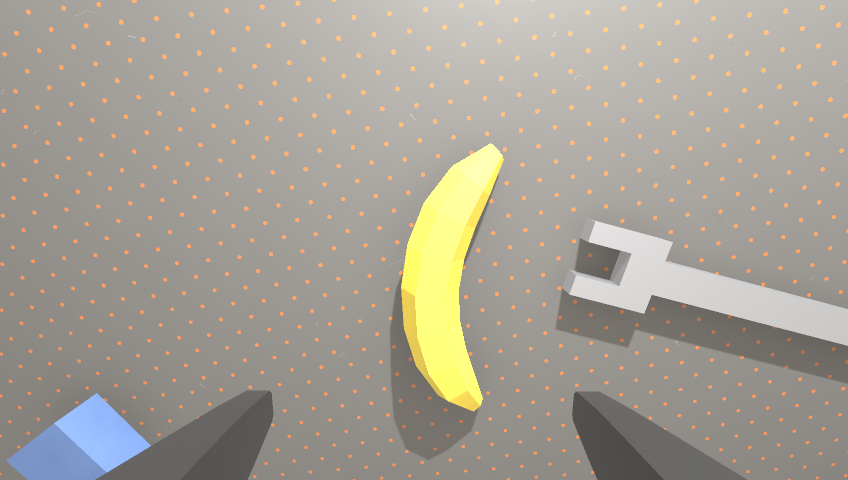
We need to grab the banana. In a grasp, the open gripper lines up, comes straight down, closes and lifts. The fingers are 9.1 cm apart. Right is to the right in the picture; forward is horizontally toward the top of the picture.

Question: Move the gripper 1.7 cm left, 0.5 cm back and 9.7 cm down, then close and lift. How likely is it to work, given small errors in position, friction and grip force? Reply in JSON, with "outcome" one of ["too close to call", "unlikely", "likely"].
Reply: {"outcome": "too close to call"}
